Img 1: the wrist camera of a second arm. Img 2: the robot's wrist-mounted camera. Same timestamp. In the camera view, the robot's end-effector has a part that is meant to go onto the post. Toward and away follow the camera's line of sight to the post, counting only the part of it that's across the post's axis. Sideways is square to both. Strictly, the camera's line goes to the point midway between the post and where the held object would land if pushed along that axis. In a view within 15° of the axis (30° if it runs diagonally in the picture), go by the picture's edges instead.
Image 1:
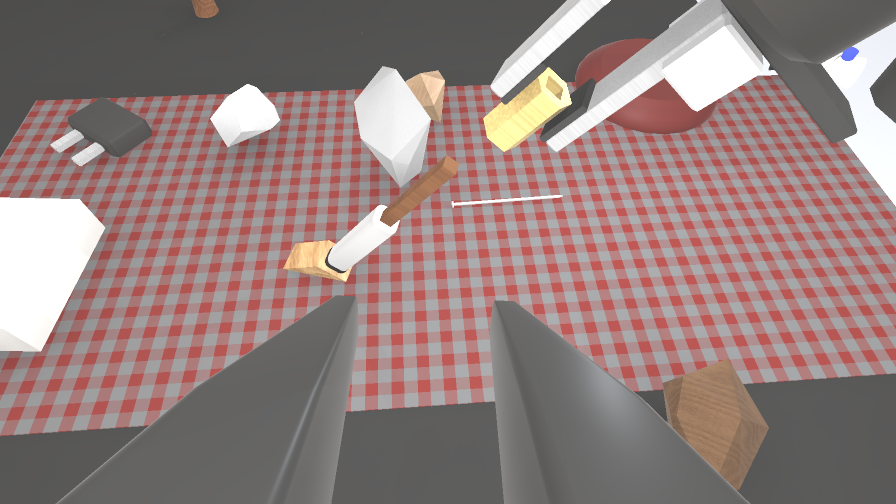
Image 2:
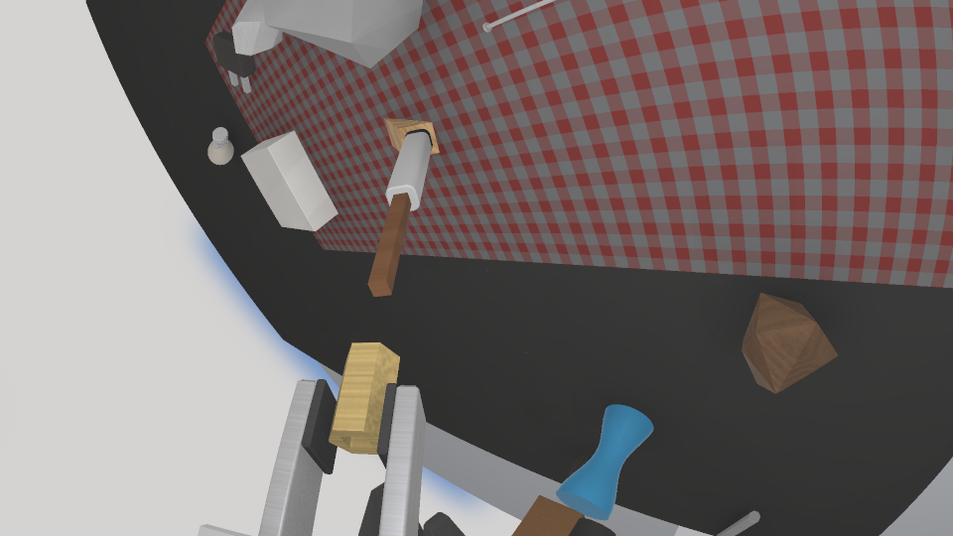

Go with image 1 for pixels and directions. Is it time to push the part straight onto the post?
Not yet. Turn the part 4° counterclockwise, as seen from its back end. Move the part 2.4 mm up in the image. Then guide it straight on.
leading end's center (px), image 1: (499, 133)
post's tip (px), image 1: (451, 164)
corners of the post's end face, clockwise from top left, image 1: (446, 154), (459, 163), (455, 175), (442, 166)
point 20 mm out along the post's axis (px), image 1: (483, 137)
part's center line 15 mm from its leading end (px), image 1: (529, 108)
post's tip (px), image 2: (379, 289)
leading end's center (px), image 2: (373, 357)
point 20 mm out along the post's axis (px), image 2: (368, 338)
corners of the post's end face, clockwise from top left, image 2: (367, 283), (385, 280), (392, 294), (373, 297)
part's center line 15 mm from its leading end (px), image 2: (364, 403)
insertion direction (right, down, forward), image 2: [0.00, -0.66, 0.75]
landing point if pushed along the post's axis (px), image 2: (387, 289)
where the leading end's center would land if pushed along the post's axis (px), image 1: (455, 169)

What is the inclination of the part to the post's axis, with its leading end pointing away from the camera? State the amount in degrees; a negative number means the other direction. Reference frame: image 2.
0
